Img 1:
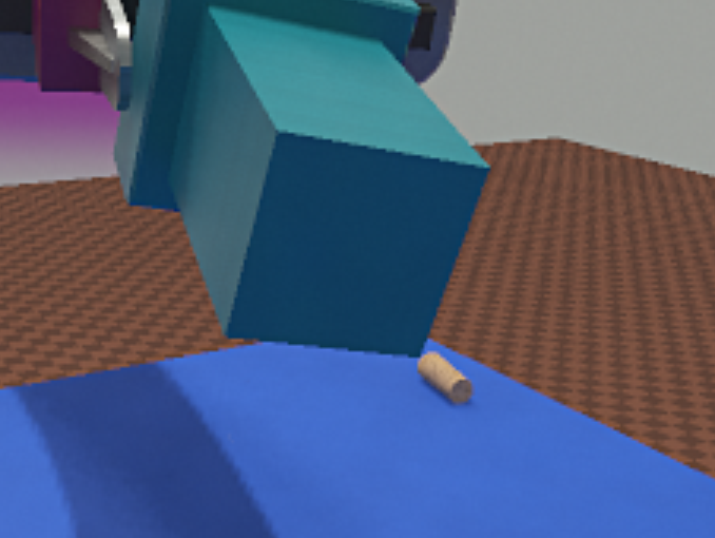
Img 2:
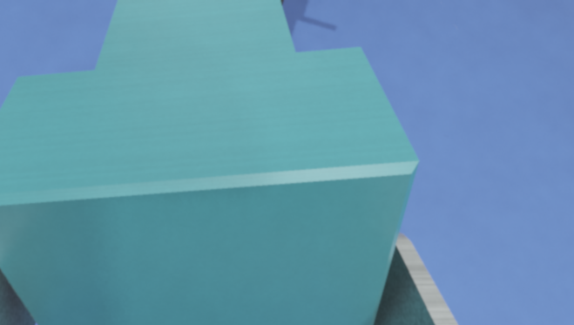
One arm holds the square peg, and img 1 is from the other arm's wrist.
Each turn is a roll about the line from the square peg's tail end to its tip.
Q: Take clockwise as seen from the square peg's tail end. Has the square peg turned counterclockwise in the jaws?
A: yes
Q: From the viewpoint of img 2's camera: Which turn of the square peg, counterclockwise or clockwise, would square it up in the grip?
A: clockwise
